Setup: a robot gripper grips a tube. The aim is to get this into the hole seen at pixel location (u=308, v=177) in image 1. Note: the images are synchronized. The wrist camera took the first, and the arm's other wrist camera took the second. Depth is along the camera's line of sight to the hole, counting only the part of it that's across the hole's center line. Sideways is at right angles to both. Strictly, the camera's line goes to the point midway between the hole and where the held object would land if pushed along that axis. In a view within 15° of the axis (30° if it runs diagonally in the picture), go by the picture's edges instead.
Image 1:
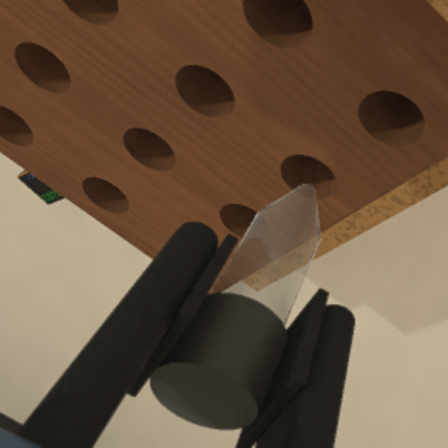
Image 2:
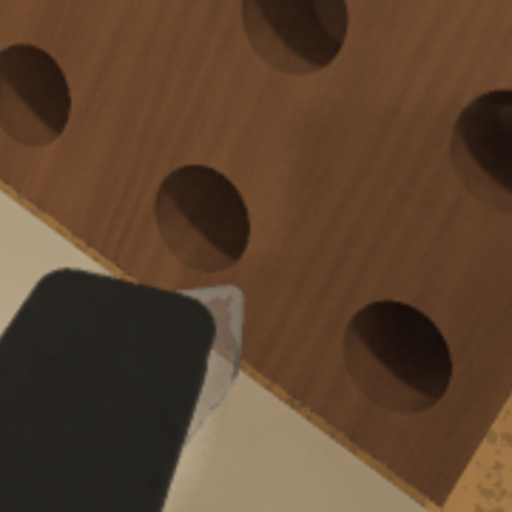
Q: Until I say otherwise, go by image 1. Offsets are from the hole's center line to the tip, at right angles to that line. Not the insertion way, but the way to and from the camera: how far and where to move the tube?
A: 13.8 mm farther from the camera

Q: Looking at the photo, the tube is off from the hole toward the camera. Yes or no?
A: Yes

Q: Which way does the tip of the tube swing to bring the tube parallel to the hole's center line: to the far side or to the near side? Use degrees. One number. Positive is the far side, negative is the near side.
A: -7

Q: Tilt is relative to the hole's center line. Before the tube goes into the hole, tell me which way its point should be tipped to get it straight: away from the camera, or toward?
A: Toward

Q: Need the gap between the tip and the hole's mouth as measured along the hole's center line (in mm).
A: 13.9

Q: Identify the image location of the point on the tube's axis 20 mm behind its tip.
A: (273, 258)

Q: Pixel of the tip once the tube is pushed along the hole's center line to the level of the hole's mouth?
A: (331, 148)

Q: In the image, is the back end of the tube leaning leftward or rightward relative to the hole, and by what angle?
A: Rightward, 2°

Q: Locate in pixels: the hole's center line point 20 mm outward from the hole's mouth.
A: (272, 238)

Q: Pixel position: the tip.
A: (307, 189)

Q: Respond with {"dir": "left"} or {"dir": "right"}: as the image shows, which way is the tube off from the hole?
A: {"dir": "right"}

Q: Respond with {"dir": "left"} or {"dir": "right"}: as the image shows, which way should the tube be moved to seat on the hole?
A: {"dir": "left"}

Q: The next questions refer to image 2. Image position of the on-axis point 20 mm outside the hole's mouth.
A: (108, 270)

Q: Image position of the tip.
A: (230, 298)

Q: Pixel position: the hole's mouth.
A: (201, 218)

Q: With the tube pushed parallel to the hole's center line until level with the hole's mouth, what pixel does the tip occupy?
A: (286, 258)

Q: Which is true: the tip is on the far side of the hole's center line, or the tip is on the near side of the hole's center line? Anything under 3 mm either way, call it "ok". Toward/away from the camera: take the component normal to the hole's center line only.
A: near side

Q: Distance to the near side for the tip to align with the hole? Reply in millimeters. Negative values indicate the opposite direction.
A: -8.7

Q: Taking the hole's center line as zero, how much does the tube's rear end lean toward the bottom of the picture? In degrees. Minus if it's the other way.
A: 7

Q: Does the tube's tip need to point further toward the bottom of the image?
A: Yes
